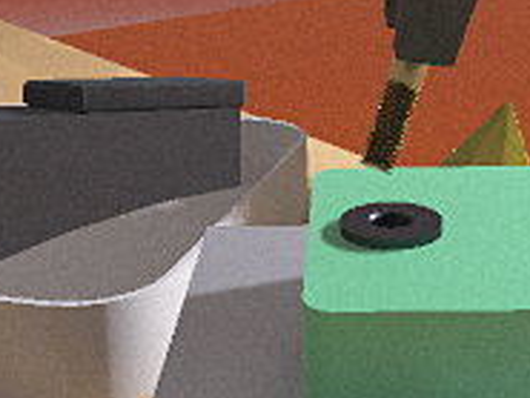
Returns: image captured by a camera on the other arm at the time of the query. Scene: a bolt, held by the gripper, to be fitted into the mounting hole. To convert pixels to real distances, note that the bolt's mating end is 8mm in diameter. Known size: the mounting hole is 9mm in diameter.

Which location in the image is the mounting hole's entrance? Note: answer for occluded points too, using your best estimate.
x=391, y=219
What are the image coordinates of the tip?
x=375, y=168
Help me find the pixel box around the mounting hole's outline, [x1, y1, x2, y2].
[370, 212, 411, 227]
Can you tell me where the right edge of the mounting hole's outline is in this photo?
x=411, y=219
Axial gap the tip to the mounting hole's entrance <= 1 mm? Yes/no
No
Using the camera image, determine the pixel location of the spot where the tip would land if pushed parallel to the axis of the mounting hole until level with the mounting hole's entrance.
x=375, y=218
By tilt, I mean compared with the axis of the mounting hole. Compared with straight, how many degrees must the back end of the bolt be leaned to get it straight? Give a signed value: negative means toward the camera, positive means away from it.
-23°
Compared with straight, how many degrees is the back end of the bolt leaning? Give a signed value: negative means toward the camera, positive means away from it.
+23°
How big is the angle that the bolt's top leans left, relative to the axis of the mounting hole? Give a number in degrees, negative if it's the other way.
-19
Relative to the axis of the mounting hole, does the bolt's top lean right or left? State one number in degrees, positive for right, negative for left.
19
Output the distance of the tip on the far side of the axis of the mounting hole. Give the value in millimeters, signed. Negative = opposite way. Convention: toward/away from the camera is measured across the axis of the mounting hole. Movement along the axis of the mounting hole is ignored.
0.9
